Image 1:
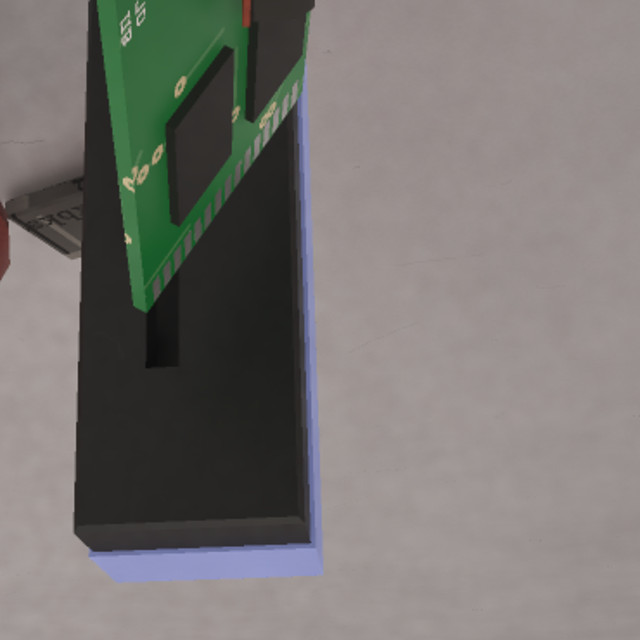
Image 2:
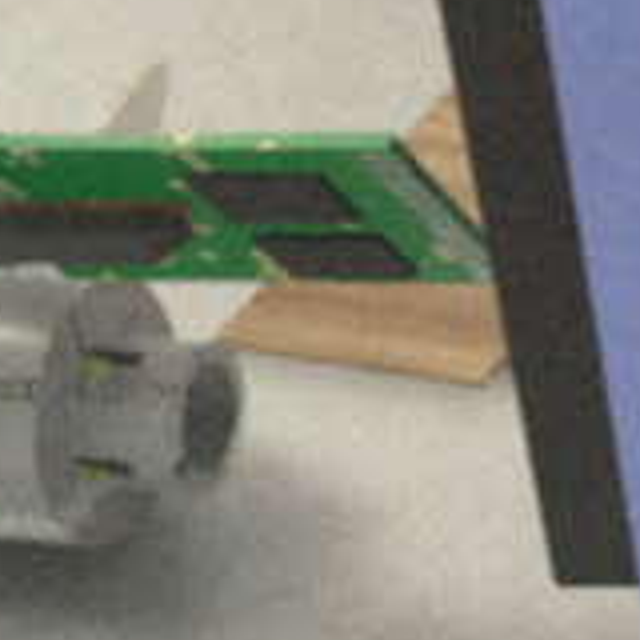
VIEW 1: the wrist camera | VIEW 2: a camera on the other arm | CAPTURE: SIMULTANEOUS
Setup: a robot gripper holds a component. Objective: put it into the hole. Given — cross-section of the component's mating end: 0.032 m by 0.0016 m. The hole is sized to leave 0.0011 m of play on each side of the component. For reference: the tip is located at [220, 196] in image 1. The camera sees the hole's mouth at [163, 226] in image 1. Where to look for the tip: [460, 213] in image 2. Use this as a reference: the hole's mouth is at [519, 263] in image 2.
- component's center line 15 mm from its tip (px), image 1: [222, 105]
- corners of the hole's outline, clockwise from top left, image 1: [148, 97], [179, 94], [179, 366], [145, 368]
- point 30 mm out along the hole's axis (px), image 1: [101, 66]
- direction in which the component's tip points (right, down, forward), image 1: [0.00, 0.37, 0.93]
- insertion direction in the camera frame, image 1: [0.15, 0.29, 0.94]
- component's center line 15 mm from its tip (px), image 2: [325, 212]
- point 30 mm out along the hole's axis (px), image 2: [221, 266]
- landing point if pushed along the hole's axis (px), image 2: [532, 212]
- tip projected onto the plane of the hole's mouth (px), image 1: [230, 229]

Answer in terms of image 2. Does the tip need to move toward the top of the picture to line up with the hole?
no

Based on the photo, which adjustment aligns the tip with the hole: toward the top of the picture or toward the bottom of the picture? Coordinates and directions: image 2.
down

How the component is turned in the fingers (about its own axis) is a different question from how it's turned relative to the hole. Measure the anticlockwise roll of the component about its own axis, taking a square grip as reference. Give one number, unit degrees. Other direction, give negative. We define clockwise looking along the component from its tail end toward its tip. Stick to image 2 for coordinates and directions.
-30.7

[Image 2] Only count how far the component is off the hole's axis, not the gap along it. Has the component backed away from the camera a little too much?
Yes

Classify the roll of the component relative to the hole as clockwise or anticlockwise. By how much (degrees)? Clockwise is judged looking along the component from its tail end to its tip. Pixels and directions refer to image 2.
31.1° clockwise

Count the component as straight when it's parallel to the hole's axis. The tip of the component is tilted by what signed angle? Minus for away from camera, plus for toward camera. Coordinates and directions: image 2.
+9.5°

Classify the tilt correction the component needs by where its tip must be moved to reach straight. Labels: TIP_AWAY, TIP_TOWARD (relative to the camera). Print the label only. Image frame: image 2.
TIP_AWAY

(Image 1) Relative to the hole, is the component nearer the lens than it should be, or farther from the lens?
Nearer

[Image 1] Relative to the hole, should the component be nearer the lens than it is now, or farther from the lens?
Farther
